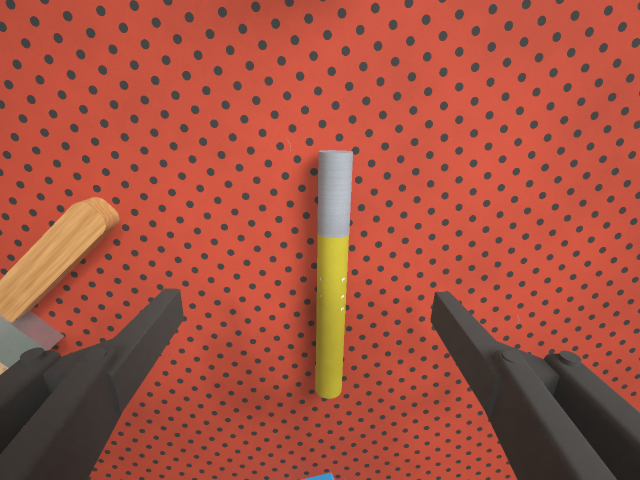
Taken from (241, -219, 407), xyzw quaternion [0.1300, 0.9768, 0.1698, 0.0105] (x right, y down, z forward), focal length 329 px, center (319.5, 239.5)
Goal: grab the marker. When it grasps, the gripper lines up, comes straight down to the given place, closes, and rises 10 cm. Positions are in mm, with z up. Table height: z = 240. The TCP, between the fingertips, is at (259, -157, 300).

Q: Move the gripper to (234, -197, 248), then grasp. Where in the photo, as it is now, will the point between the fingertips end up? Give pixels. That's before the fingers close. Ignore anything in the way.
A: (337, 165)

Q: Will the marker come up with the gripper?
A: Yes.

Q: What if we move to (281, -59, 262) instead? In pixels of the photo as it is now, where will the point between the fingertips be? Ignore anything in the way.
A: (318, 424)

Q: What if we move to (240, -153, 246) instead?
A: (346, 251)

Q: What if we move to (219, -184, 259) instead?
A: (377, 187)
